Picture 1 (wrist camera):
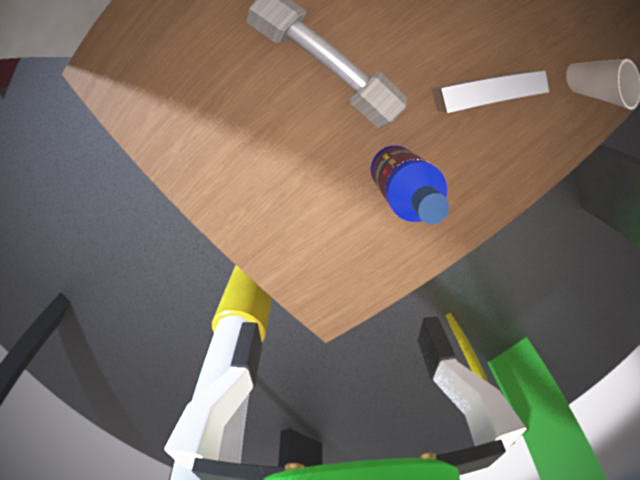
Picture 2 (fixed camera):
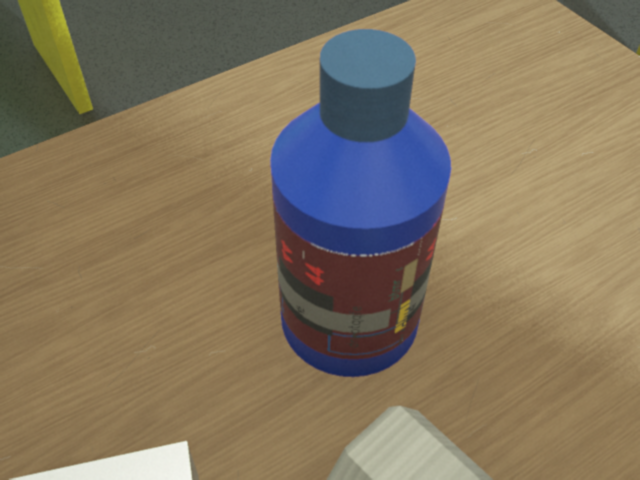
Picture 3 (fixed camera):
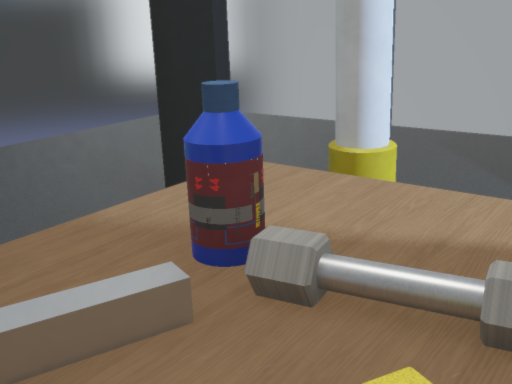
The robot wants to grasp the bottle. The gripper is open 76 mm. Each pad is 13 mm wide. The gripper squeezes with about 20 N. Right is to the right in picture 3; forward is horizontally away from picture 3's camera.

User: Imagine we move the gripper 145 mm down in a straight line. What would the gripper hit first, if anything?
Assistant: Nothing
